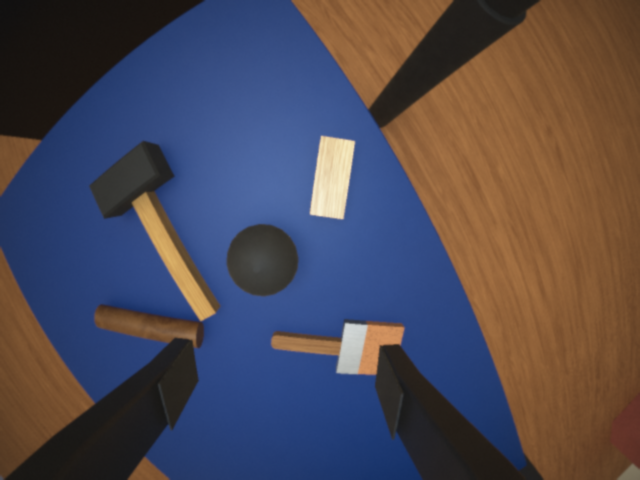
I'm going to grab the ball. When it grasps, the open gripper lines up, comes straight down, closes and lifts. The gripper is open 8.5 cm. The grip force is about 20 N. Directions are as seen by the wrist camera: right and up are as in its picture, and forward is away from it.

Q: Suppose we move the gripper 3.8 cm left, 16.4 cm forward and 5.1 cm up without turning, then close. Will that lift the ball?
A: Yes.
